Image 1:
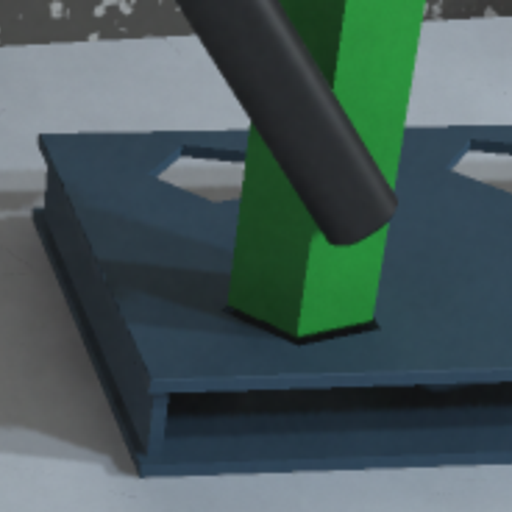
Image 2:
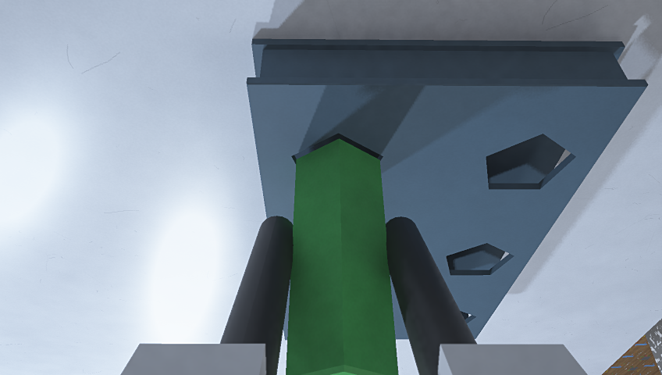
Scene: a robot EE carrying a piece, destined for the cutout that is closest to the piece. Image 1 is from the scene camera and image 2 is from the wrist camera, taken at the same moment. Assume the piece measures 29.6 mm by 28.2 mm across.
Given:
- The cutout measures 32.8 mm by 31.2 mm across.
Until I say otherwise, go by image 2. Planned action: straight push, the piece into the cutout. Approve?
Yes. It's lined up and straight, so slide it straight in.
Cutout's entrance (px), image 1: (301,308)
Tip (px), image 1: (299,306)
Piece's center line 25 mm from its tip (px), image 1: (316,194)
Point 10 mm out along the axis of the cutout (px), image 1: (308,264)
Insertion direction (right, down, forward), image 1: [-0.03, 0.81, 0.58]
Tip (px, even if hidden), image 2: (337,165)
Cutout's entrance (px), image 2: (336,166)
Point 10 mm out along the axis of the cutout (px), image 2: (337,187)
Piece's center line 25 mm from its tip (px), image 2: (338,223)
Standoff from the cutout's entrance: 0.3 mm
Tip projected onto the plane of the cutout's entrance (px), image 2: (337,165)
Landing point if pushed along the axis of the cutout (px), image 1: (299,308)
